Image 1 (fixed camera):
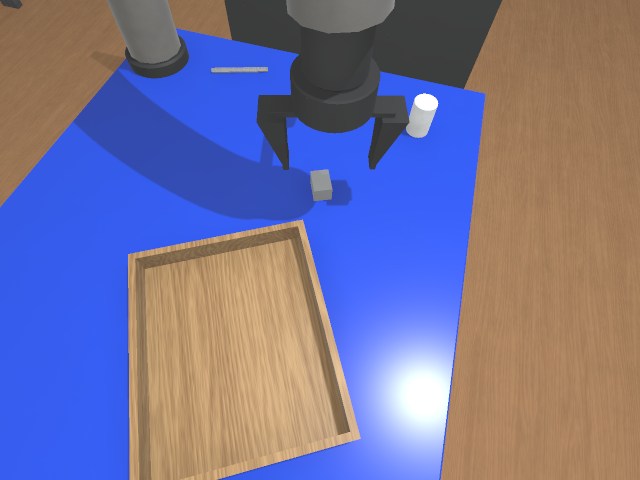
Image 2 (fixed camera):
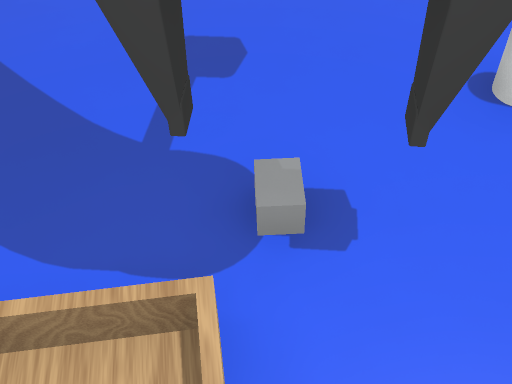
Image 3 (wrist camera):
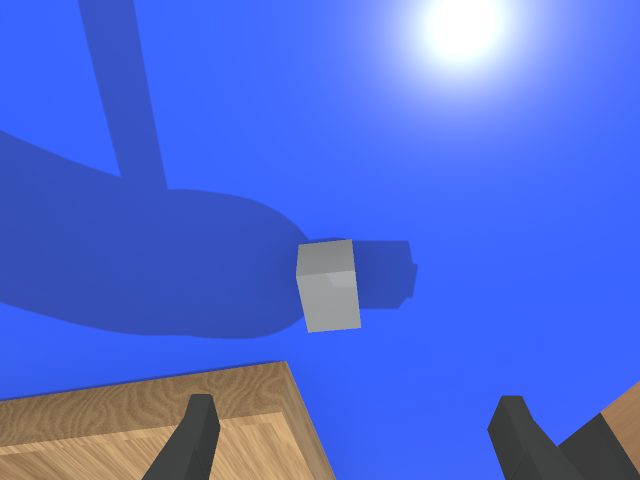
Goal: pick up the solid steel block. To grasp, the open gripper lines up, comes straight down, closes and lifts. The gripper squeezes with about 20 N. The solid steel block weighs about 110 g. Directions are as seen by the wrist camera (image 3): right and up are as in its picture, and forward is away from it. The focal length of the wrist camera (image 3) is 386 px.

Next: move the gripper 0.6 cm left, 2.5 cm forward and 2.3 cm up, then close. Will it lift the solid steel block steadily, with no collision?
No.

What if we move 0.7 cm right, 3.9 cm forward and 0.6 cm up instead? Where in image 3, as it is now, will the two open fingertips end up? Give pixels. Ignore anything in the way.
[259, 356] and [468, 357]

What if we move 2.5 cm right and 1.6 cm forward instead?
[296, 390] and [541, 391]

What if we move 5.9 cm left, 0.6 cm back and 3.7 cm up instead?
[17, 297] and [306, 298]

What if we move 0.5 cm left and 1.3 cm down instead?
[202, 452] and [478, 453]

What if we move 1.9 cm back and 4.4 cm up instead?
[198, 279] and [524, 280]

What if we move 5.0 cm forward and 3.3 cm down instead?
[246, 435] and [443, 436]

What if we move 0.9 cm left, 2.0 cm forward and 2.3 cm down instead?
[208, 448] and [445, 450]

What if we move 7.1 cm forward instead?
[254, 348] and [429, 349]
